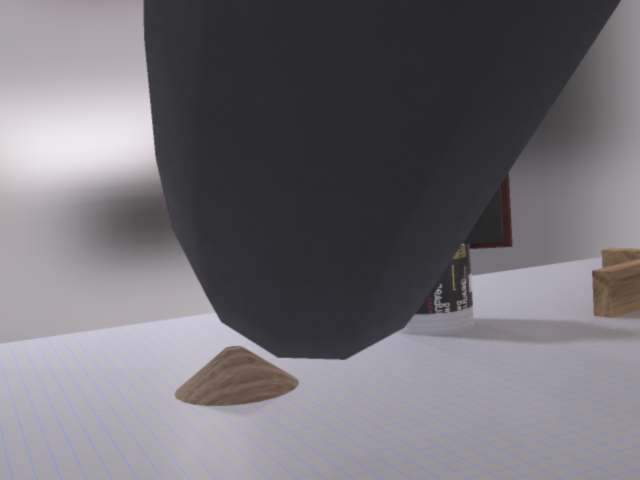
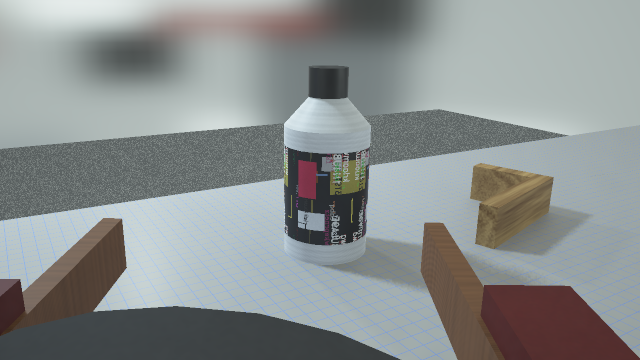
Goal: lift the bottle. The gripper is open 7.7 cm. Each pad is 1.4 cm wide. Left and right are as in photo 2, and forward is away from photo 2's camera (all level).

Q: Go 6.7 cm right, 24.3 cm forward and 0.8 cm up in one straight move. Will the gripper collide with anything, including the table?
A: Yes
